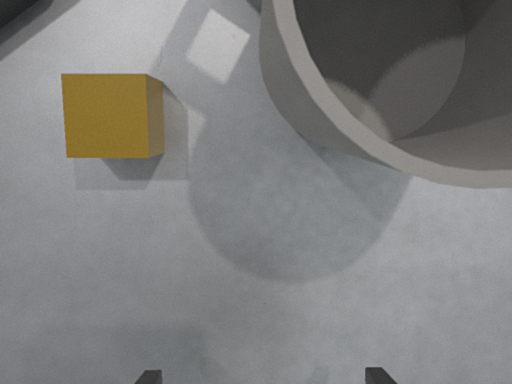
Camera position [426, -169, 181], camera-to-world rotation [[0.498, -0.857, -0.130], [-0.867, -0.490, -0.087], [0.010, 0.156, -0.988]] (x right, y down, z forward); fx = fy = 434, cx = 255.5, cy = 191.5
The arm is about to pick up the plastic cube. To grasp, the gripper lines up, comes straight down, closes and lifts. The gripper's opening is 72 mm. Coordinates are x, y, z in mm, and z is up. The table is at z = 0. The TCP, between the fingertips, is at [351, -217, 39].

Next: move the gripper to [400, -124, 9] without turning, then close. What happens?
It's held firmly, and lifts cleanly.
